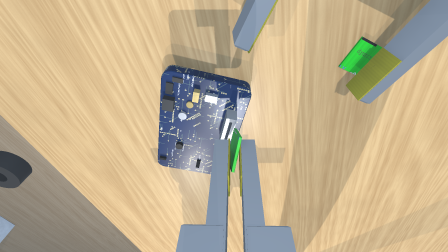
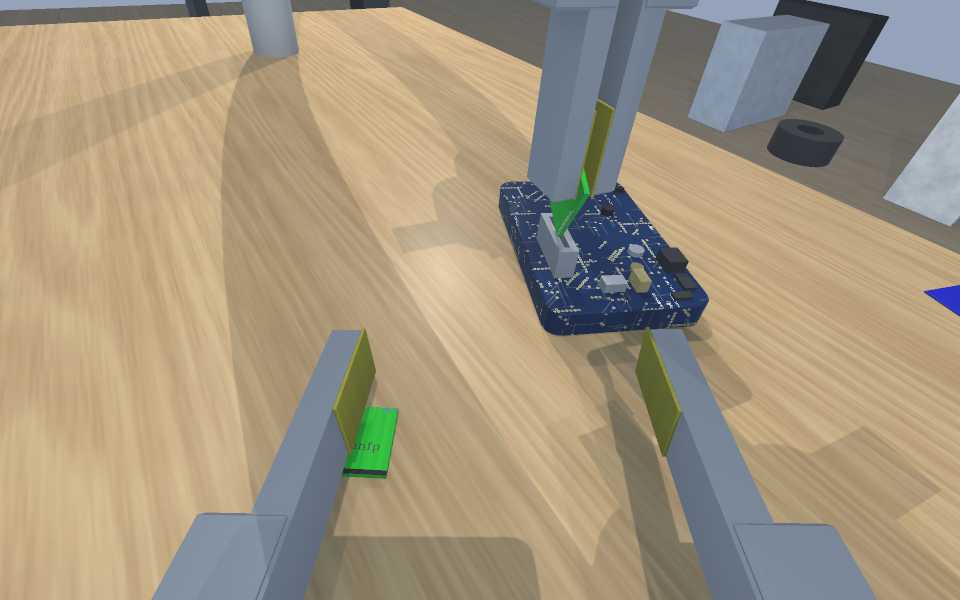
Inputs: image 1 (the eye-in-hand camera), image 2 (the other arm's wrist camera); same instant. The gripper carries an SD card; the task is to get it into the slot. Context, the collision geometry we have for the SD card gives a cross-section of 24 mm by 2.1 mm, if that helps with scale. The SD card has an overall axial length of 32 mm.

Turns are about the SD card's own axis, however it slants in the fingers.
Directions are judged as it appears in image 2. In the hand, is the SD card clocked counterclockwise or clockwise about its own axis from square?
clockwise
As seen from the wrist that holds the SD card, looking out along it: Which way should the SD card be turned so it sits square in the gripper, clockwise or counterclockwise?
counterclockwise
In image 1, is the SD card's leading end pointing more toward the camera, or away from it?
away
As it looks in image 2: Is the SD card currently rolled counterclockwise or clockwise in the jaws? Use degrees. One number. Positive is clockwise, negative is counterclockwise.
+13
